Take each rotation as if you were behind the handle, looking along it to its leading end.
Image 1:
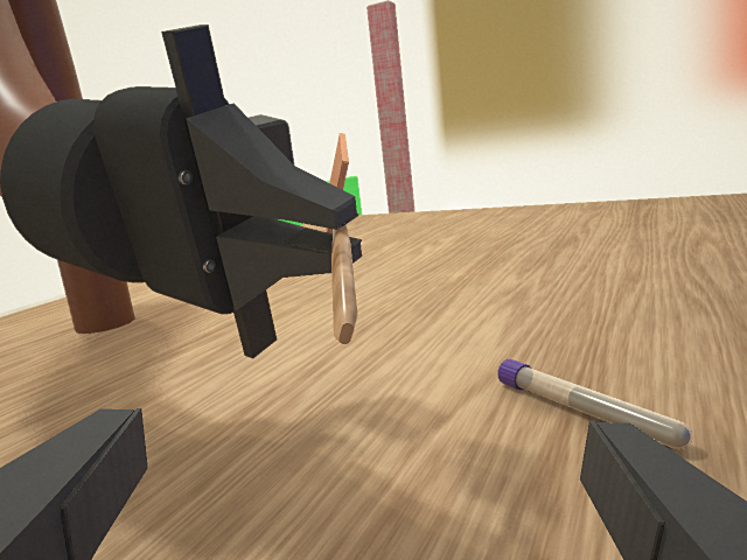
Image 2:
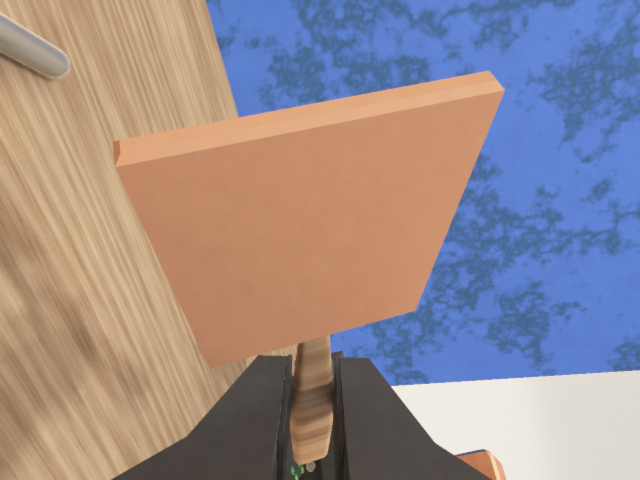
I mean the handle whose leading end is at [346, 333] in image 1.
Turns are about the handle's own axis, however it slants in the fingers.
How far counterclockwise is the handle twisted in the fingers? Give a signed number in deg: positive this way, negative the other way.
18
